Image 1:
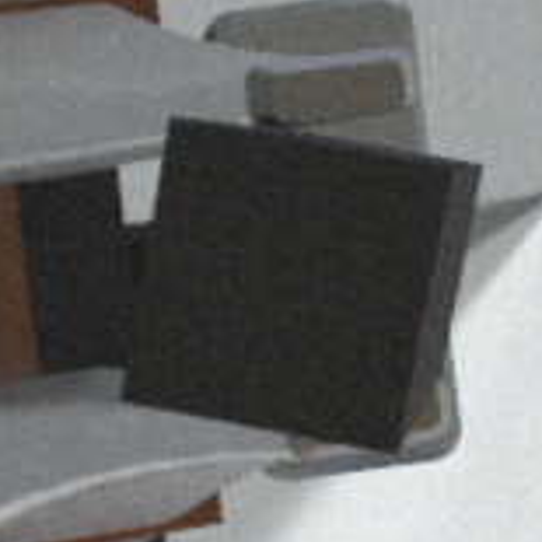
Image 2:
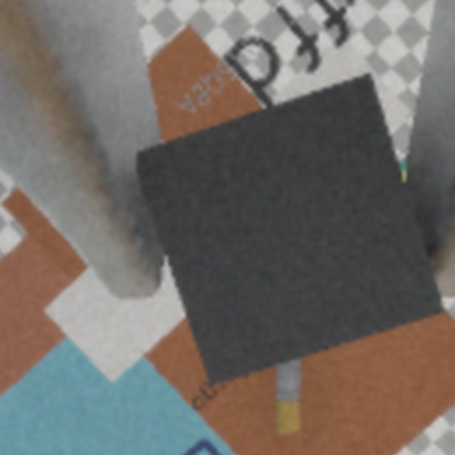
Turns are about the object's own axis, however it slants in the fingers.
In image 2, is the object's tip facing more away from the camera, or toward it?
away
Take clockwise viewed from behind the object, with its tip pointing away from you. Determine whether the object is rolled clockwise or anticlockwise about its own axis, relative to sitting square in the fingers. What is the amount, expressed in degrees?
anticlockwise, 18 degrees
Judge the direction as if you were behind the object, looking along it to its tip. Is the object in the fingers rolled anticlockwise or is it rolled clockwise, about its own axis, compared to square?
anticlockwise
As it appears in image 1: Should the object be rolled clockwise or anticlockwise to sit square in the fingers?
anticlockwise
